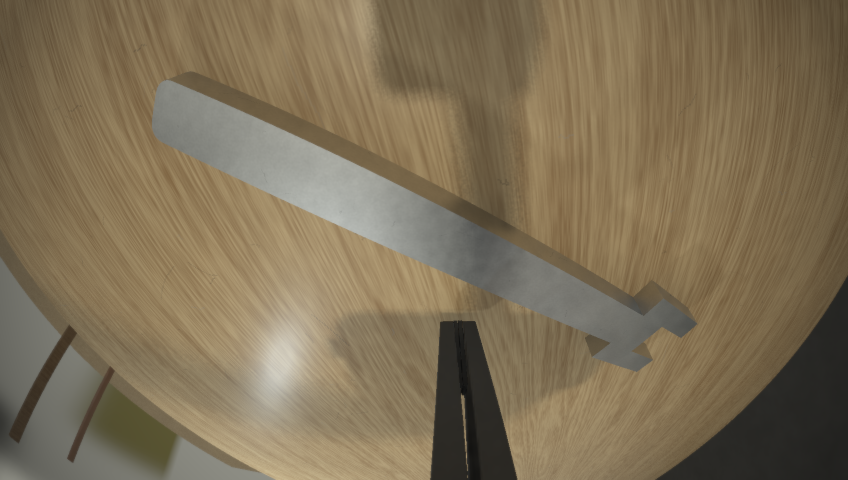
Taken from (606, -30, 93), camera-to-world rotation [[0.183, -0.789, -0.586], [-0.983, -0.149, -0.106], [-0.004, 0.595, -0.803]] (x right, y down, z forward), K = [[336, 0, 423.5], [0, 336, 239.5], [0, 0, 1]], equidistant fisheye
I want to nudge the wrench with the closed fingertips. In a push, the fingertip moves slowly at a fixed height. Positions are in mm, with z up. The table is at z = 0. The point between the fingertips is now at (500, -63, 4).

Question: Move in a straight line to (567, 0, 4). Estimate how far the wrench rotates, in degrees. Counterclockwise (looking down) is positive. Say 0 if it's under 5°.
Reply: -8

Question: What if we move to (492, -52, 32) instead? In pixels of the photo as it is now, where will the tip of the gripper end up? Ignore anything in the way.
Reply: (427, 389)

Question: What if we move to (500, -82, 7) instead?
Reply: (499, 333)

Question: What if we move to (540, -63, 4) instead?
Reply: (487, 252)
